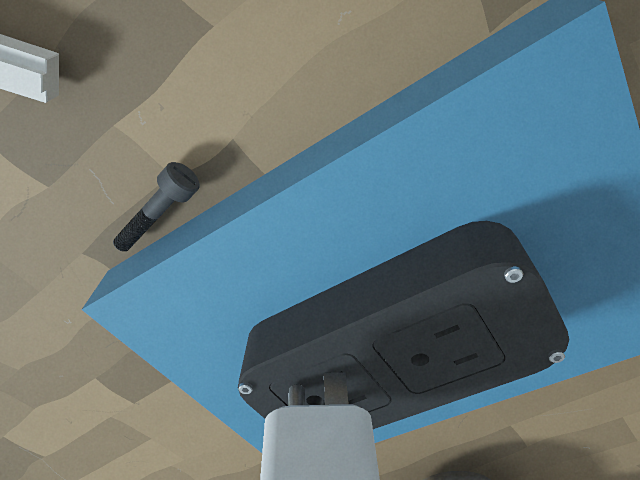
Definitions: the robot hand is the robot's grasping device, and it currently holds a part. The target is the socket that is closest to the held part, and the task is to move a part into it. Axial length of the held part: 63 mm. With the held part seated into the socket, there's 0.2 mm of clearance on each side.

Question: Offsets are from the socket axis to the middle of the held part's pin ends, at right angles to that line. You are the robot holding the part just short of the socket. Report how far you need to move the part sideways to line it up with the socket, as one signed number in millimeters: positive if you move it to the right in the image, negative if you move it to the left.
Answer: +4.3 mm
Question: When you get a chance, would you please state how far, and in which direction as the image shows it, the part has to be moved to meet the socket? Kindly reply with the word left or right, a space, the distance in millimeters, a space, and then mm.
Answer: right 4.3 mm
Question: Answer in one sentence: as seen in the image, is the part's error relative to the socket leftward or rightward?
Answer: Its error is leftward.
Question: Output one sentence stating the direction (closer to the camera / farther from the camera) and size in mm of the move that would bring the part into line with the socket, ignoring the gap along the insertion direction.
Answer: Move it 3.9 mm farther from the camera.
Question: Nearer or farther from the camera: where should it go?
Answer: farther
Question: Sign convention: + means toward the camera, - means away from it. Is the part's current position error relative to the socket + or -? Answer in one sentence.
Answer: The error is +.
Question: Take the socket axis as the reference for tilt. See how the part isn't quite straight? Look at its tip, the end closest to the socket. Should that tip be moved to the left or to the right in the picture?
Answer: Right
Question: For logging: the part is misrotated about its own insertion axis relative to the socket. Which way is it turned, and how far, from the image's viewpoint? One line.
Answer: clockwise 33.3 degrees
